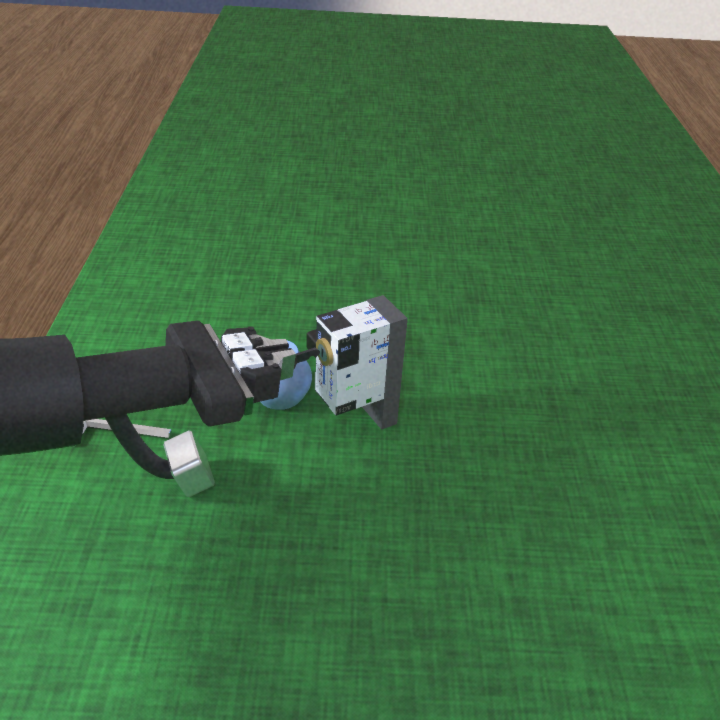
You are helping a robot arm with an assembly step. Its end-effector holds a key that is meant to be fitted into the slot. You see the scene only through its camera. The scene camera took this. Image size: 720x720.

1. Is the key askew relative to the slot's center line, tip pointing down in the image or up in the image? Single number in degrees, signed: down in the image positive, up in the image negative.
0
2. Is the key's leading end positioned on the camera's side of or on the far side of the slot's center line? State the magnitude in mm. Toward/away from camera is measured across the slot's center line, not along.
0.3 mm to the camera's side
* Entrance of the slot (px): (322, 352)
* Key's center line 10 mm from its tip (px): (307, 355)
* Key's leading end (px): (319, 351)
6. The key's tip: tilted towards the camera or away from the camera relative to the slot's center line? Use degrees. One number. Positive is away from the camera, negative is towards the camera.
0
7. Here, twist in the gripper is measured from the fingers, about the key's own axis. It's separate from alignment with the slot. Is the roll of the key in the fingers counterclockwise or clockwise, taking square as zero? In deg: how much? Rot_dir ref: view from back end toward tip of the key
Can't tell exactly from this view: somewhere between 25 degrees clockwise and 20 degrees counterclockwise. A closer look or another angle would help.
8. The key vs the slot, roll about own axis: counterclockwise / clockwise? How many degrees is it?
Can't tell exactly from this view: somewhere between 10 degrees clockwise and 35 degrees counterclockwise. A closer look or another angle would help.
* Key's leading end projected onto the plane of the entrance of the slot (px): (321, 350)
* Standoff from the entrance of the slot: 2.4 mm
